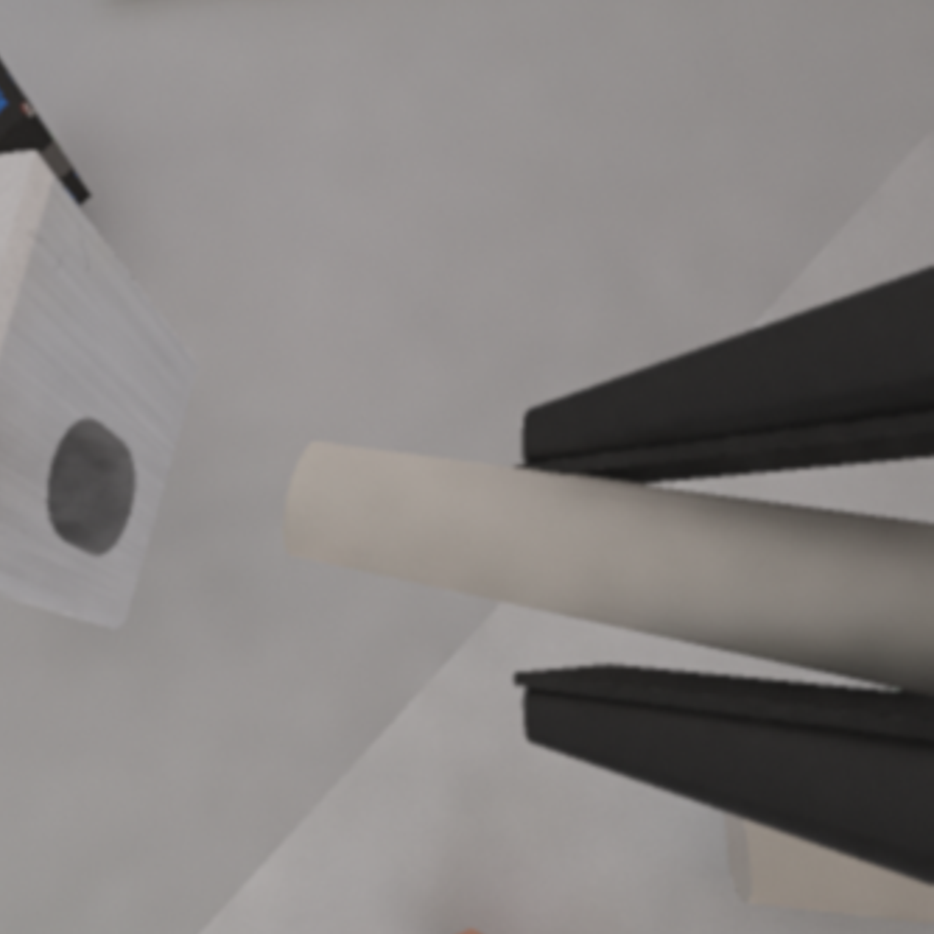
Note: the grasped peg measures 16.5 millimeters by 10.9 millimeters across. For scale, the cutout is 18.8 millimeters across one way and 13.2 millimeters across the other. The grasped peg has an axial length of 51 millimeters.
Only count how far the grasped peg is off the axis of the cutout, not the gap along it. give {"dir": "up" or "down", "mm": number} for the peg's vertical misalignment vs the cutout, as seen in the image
{"dir": "up", "mm": 2.4}
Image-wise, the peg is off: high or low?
High
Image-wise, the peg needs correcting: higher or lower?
Lower
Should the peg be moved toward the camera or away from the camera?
toward the camera
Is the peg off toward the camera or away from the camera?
away from the camera
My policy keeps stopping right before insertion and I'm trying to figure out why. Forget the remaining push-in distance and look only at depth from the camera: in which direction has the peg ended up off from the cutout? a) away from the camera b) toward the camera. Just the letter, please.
a
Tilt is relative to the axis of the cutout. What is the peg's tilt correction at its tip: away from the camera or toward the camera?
The tip needs 2° toward the camera.
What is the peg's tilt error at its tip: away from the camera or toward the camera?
The tip is off by 2° away from the camera.
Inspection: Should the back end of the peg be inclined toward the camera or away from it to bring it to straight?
The back end should be inclined 2° away from the camera.
